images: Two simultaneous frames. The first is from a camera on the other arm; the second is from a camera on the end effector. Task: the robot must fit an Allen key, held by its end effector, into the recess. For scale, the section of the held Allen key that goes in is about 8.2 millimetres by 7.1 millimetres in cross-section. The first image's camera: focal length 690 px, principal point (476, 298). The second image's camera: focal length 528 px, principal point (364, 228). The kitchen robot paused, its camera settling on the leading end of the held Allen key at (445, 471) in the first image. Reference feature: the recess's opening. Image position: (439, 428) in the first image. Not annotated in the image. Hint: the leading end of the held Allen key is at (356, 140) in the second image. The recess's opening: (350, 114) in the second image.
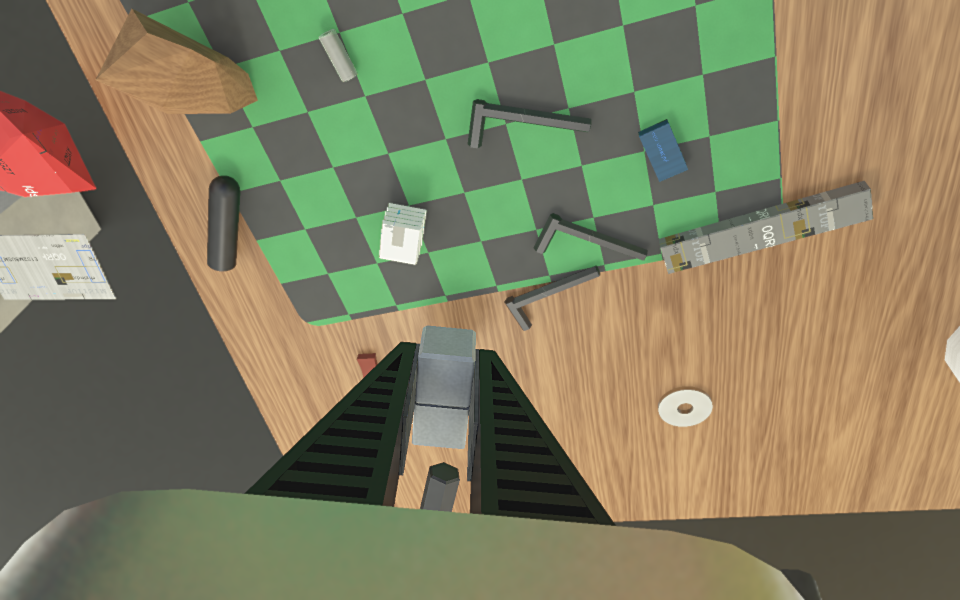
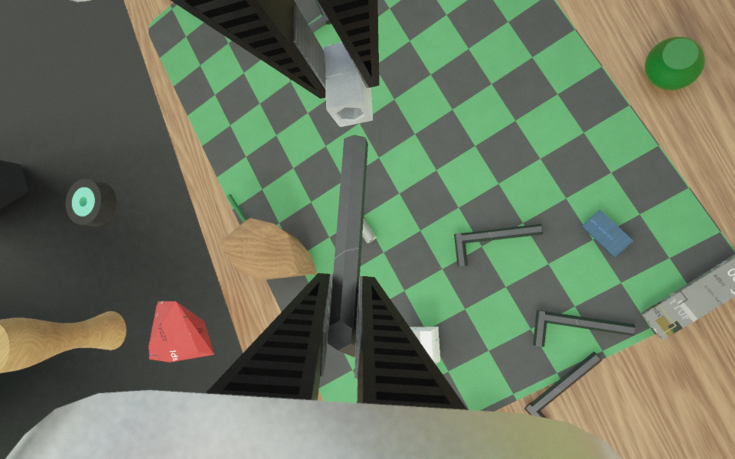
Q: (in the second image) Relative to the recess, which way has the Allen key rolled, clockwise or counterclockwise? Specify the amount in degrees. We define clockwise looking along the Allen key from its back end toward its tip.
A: 7° clockwise

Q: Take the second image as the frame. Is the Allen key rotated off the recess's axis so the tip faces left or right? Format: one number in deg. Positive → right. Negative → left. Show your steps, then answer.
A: Tip at (356, 140)
50 mm back along its center line: (345, 294)
If it were straight, that would be at (365, 294)
The difference has a component of 20.2 px left
At about 3.44 px/mm, that's 20.2 / 3.44 = 5.9 mm
Its back end leans asin(5.9 / 50) = 7° that way, so its tip points right
Answer: +7

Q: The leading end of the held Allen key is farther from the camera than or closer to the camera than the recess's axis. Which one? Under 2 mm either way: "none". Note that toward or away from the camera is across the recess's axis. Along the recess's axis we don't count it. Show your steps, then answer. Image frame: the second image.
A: The second image: tip at (356, 140), recess at (350, 114)
The first image: tip at (445, 471), recess at (439, 428)
Let g be the gap along the axis, d the offset away from the second image's camera, and s the offset to the right in the second image
s ≈ 1.4 mm
In the second image it looks 8.0 mm out along the axis: 0.87 g + 0.49 d = 8.0
In the first image it looks 10.0 mm out along the axis: 0.79 g - 0.58 d - 0.18 s = 10.0
Solving: g = 10.8 mm, d = -2.9 mm
Answer: closer
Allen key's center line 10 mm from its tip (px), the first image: (437, 503)
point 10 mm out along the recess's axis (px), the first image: (436, 461)
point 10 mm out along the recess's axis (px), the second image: (351, 141)
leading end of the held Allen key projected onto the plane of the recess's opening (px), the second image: (354, 110)
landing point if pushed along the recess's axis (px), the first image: (448, 435)

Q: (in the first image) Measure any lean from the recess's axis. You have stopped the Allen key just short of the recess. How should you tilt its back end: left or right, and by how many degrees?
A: Right, 6°
